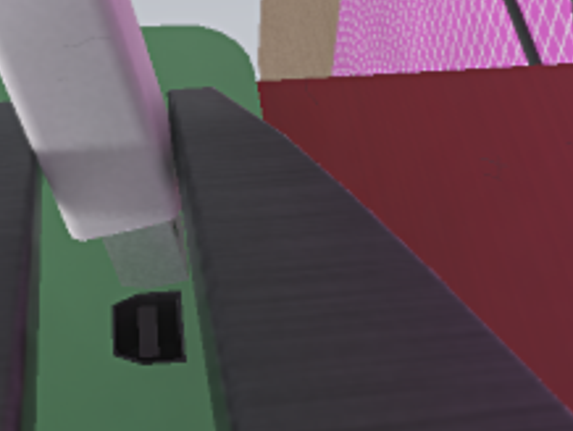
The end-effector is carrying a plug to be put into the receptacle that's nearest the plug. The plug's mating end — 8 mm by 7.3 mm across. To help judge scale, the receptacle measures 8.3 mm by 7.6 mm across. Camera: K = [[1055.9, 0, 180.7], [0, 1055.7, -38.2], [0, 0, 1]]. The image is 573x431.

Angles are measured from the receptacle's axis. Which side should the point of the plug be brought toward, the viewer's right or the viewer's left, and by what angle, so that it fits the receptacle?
The viewer's left, 13°
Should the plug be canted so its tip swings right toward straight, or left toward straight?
Left
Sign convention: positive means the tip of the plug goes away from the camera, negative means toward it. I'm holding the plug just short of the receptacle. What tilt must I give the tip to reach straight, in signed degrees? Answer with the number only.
9
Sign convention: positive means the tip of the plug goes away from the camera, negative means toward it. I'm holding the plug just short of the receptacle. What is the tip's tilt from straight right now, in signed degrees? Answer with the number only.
-9
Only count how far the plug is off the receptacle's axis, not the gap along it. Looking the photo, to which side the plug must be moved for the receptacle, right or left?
Left
